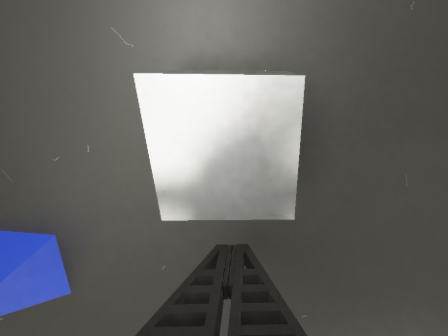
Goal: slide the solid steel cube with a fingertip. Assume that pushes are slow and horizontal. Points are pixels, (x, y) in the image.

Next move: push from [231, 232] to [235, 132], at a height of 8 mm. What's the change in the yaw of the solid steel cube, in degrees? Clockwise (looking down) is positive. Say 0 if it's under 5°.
0
